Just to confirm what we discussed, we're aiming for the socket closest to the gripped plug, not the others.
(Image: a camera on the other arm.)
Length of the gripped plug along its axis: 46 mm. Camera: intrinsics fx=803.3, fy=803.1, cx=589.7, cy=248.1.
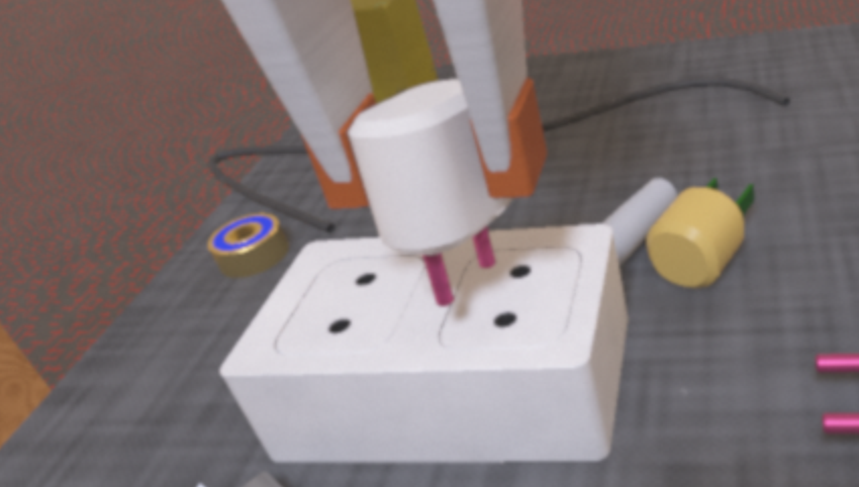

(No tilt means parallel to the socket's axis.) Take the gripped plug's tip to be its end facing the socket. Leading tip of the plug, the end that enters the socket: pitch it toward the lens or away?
Away
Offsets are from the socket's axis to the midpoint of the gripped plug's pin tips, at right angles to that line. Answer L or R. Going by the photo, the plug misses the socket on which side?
L
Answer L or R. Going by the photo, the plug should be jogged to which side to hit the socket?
R
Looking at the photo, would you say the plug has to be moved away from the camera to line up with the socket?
Yes
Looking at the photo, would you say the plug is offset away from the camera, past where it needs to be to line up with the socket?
No
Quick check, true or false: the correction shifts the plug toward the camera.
False
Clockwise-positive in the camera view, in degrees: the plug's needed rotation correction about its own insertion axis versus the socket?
-16°
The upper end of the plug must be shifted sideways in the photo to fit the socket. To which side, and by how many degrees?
Left, 2°
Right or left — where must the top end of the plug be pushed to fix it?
It must be pushed to the left.
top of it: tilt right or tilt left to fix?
left
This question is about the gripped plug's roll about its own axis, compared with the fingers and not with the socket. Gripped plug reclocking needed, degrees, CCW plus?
+17°
